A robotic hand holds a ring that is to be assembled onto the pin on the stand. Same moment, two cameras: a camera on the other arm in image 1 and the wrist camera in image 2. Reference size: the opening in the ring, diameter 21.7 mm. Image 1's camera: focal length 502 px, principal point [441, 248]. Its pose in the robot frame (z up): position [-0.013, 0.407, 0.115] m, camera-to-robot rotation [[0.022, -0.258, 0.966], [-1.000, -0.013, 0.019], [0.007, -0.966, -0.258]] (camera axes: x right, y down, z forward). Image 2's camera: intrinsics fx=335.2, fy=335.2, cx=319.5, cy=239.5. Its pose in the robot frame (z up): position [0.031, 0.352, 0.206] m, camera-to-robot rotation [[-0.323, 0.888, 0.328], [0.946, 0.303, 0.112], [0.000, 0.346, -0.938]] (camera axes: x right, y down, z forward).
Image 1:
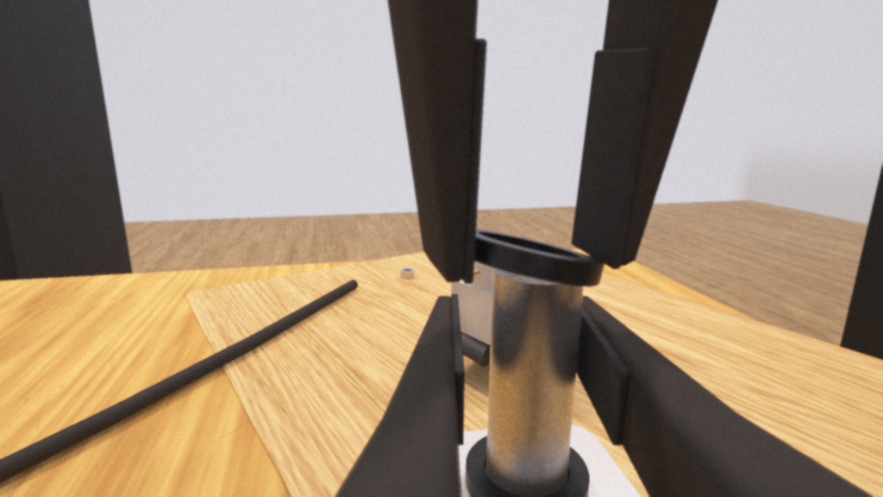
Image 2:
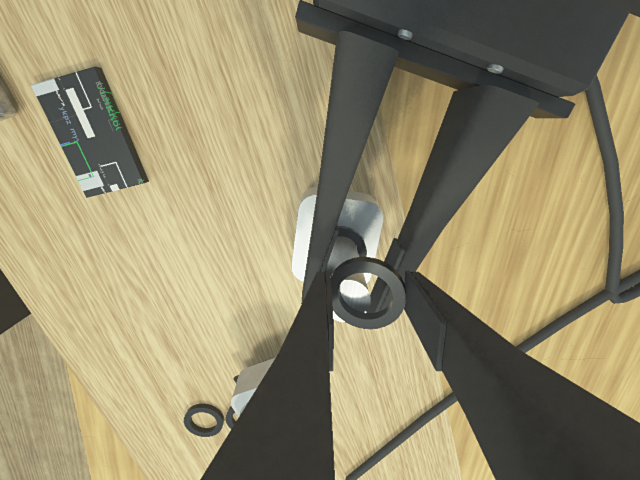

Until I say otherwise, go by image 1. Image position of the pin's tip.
[538, 269]

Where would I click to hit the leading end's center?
[523, 265]

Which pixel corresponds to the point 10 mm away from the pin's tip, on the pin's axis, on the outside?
[540, 227]

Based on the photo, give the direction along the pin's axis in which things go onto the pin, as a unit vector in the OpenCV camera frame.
[-0.01, 0.97, 0.26]

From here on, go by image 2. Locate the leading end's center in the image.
[366, 290]

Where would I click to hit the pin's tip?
[346, 301]

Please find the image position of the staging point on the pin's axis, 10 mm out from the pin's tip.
[348, 314]

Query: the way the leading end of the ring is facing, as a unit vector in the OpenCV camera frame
[0.24, -0.39, 0.89]

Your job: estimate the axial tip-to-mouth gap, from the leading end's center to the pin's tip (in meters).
0.0039 m

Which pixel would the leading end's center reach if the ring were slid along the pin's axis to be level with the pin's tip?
[365, 286]

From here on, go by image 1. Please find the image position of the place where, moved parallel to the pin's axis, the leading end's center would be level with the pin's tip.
[522, 282]

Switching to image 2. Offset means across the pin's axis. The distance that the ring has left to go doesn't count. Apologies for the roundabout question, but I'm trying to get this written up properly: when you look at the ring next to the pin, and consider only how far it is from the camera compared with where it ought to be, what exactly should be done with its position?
Move it farther from the camera

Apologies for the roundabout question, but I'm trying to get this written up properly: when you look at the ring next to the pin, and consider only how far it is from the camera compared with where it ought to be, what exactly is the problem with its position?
It's too close to the camera

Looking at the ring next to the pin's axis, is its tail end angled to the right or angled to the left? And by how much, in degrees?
Left, 14°

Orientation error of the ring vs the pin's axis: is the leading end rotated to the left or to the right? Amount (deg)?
Right, 14°

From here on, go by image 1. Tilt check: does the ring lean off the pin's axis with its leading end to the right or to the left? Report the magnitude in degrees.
Left, 11°
